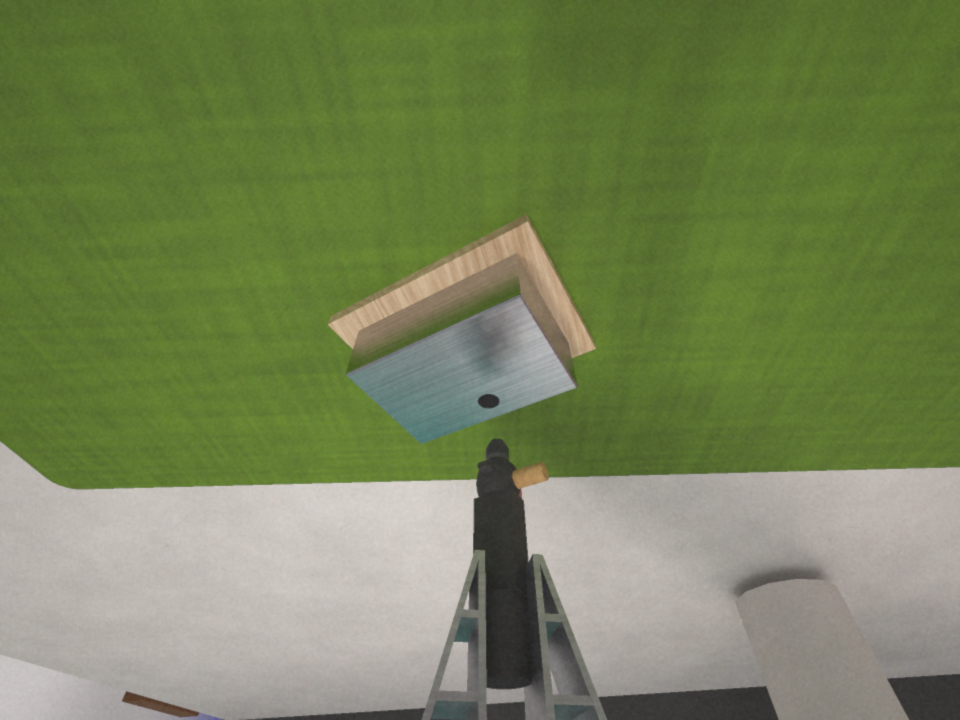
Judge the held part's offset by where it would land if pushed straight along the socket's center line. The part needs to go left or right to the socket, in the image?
Left
